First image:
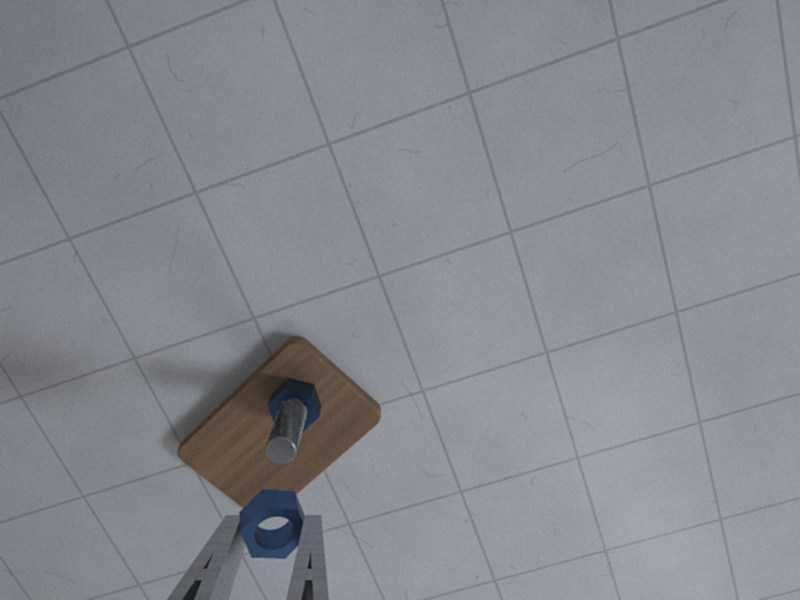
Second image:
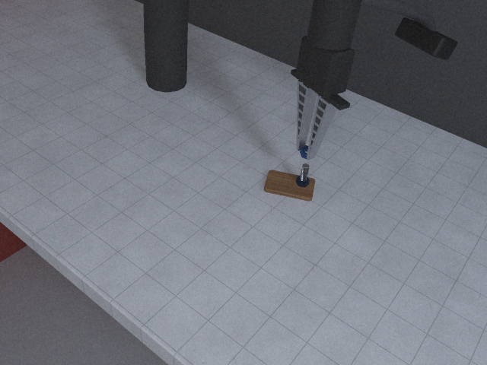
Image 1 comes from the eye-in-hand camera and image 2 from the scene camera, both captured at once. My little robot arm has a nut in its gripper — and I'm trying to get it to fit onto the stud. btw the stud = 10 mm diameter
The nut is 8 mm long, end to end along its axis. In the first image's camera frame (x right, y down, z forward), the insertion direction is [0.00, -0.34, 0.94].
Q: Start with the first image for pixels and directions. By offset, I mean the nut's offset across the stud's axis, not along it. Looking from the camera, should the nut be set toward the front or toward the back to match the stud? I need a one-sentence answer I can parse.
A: It should be set toward the front.

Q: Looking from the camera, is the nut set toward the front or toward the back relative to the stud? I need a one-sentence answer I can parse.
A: It is set toward the back.

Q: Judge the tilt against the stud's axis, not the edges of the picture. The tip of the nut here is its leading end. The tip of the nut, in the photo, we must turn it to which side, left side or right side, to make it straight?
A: right
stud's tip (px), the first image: [280, 451]
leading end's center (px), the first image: [272, 513]
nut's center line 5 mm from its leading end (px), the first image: [273, 525]
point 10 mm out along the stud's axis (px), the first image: [274, 470]
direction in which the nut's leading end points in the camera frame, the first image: [-0.25, -0.32, 0.91]
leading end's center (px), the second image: [306, 154]
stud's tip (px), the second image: [306, 165]
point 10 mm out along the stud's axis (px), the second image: [307, 159]
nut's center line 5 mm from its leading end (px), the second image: [307, 152]
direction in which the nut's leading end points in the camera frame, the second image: [-0.22, 0.58, 0.78]
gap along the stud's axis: 22 mm
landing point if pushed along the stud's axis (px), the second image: [303, 167]
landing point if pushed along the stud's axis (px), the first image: [286, 466]

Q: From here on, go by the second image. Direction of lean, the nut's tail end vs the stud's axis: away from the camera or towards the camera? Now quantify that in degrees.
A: towards, 9.9°

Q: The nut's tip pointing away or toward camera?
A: away

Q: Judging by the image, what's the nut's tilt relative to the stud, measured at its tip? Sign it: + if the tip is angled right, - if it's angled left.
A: -10.9°

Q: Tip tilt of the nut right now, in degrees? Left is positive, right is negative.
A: +10.9°
